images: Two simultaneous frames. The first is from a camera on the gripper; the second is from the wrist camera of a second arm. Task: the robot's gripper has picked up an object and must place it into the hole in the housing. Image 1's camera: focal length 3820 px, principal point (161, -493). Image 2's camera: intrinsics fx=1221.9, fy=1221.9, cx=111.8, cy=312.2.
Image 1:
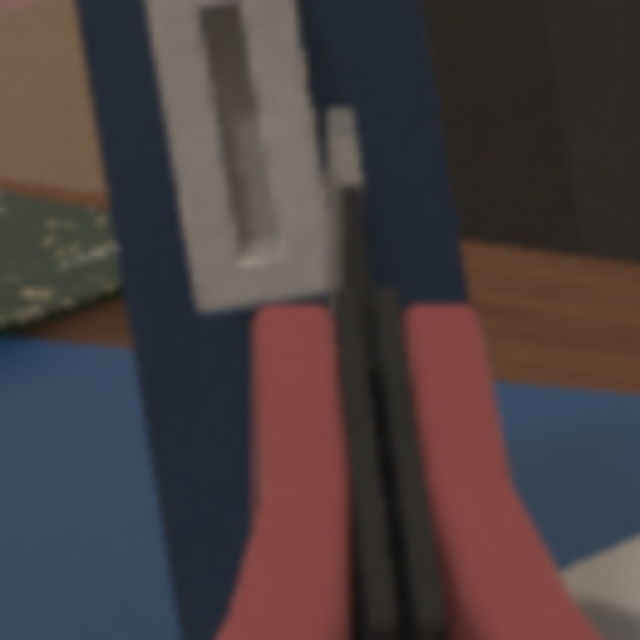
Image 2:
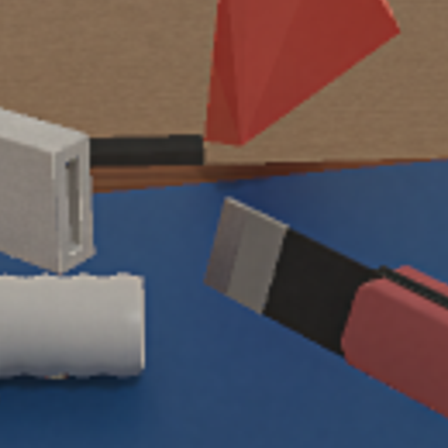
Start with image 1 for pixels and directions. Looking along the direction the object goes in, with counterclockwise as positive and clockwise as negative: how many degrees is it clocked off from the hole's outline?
-9.4°

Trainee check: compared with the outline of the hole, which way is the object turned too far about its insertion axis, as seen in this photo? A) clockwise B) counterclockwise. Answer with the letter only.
A

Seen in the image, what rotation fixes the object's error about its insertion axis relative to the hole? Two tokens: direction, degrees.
anticlockwise 9.4

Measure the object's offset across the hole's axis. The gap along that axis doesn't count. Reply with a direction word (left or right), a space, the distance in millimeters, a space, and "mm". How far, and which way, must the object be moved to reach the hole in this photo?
left 4.7 mm

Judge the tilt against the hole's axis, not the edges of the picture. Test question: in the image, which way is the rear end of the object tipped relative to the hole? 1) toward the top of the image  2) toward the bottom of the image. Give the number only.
2
